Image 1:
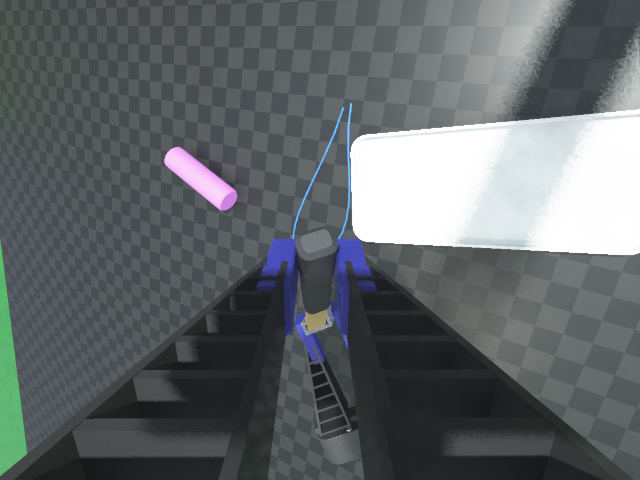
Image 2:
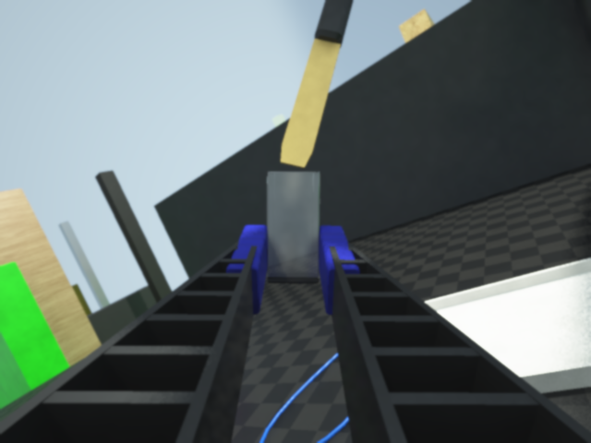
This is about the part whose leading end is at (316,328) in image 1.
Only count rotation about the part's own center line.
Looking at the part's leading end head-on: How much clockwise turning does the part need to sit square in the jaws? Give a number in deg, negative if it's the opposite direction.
-19
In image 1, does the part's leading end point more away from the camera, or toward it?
away
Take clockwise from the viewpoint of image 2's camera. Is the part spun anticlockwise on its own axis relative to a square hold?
no
